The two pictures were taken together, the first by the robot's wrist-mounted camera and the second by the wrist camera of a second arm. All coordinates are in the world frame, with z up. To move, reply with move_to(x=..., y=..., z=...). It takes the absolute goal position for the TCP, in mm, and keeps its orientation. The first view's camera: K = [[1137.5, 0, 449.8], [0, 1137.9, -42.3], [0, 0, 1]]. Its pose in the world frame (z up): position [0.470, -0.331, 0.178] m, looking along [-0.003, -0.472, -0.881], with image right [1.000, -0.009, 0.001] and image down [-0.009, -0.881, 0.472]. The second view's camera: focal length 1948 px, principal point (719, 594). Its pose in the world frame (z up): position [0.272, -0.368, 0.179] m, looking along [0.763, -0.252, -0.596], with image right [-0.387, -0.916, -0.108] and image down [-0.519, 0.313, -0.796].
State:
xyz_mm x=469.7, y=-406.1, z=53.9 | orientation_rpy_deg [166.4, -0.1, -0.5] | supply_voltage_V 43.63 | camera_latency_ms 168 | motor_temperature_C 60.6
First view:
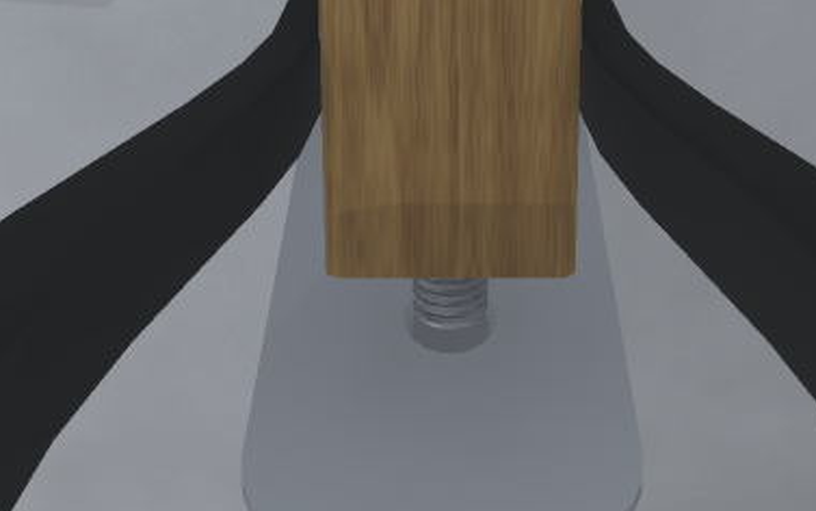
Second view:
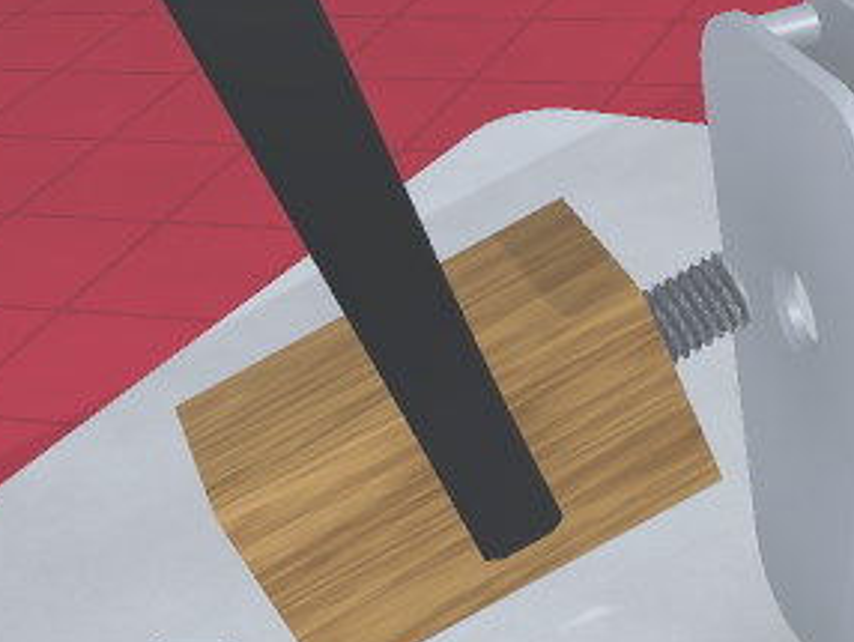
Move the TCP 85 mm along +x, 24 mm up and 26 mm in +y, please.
move_to(x=554.7, y=-380.1, z=77.9)

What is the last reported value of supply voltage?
43.63 V

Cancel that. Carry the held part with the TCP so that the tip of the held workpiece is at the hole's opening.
move_to(x=469.7, y=-413.3, z=48.1)
